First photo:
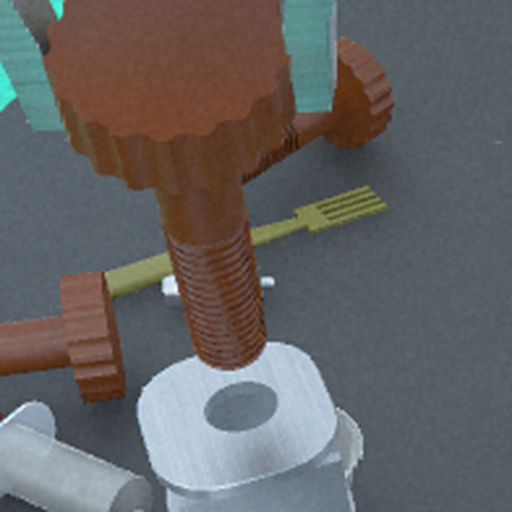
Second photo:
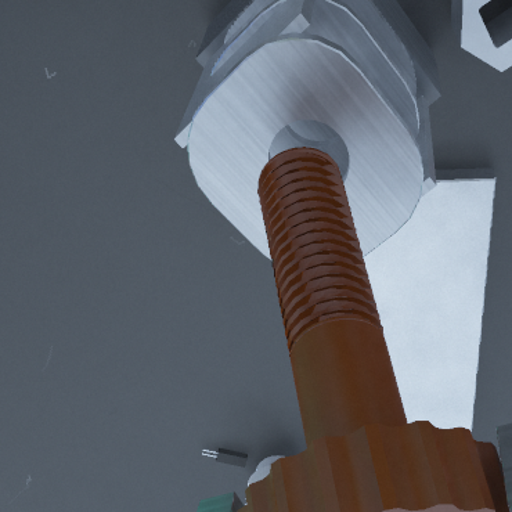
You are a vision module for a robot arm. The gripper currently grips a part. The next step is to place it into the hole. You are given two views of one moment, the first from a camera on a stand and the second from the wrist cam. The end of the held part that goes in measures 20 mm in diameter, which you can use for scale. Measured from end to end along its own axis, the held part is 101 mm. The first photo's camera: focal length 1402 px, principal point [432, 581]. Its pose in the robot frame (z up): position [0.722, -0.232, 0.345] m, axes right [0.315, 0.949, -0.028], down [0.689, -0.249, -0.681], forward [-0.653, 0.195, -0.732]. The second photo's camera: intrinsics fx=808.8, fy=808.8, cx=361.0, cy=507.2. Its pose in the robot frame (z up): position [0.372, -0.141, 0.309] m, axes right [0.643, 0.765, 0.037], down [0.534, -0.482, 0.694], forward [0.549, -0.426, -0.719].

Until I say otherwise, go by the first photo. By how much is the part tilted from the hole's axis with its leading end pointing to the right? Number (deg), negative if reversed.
-1

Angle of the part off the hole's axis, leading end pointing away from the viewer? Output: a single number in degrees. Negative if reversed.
18

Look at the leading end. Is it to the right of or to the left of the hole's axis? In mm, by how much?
1.5 mm right

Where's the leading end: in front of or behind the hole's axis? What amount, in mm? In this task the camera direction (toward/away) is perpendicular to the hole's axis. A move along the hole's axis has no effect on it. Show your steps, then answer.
The first photo: leading end at [230, 340], hole at [241, 406]
The second photo: leading end at [299, 182], hole at [309, 161]
Let g be the gap along the axis, d the offset away from the first photo's camera, and s the offset to the right in the first photo
s ≈ 1.5 mm
In the first photo it looks 17.1 mm out along the axis: 0.77 g + 0.64 d = 17.1
In the second photo it looks 4.7 mm out along the axis: 0.4 g - 0.63 d - 0.67 s = 4.7
Solving: g = 19.5 mm, d = 3.3 mm
Final answer: 3.3 mm behind

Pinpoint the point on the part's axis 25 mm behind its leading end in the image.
[217, 282]

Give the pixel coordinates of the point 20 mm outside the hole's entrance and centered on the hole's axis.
[226, 347]

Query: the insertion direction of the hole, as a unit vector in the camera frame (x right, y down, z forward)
[0.10, 0.66, 0.74]

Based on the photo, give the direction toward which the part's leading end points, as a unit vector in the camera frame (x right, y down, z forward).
[-0.01, 0.41, 0.91]

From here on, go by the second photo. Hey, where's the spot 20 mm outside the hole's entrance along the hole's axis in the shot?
[303, 198]

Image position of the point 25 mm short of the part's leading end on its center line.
[317, 259]

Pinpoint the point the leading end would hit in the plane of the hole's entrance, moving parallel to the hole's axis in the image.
[305, 147]

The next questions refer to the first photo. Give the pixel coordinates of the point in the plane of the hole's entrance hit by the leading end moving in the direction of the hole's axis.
[244, 397]

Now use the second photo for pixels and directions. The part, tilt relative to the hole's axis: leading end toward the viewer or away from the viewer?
toward

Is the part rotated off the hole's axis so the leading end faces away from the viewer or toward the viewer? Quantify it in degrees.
12° toward
